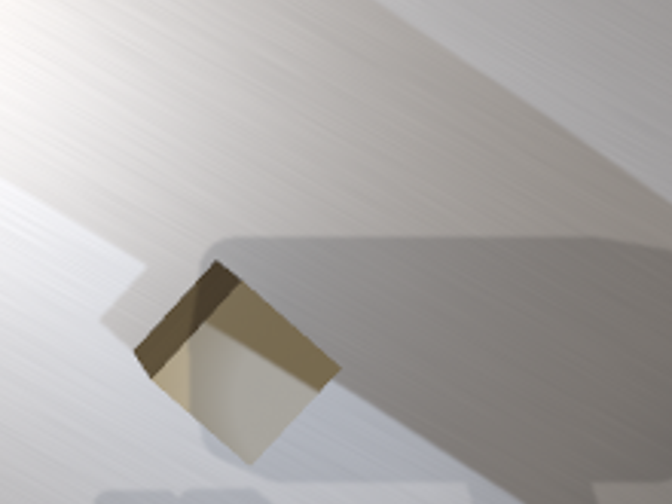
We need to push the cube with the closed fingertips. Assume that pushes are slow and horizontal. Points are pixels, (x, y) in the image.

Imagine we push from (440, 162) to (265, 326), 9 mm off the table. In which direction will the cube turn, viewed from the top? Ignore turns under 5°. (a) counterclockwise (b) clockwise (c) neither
c
